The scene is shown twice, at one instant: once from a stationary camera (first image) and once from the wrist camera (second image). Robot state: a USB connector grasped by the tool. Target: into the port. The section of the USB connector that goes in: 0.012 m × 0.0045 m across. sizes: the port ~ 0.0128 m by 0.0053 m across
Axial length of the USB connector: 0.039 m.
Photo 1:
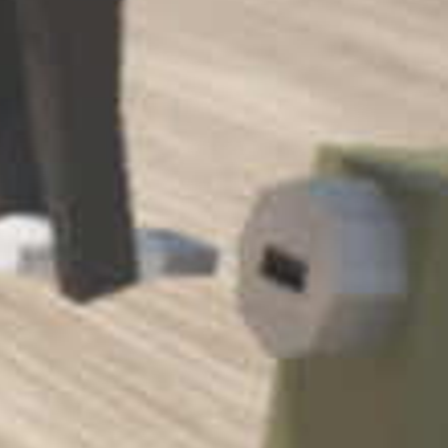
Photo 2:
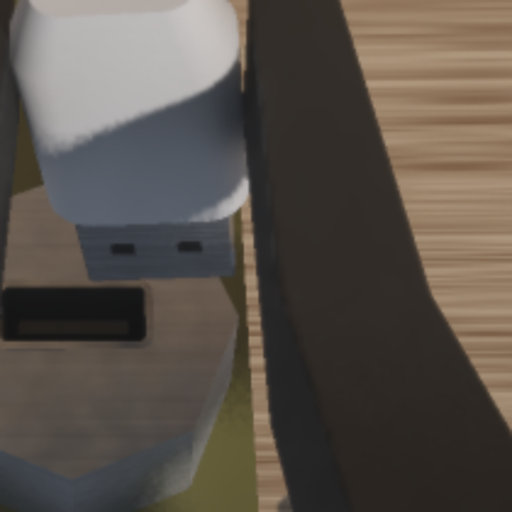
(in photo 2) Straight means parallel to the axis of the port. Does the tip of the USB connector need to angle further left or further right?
Further left
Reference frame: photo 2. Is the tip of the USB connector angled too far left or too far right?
Too far right
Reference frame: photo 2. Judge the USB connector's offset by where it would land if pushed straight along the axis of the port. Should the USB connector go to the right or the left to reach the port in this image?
The left
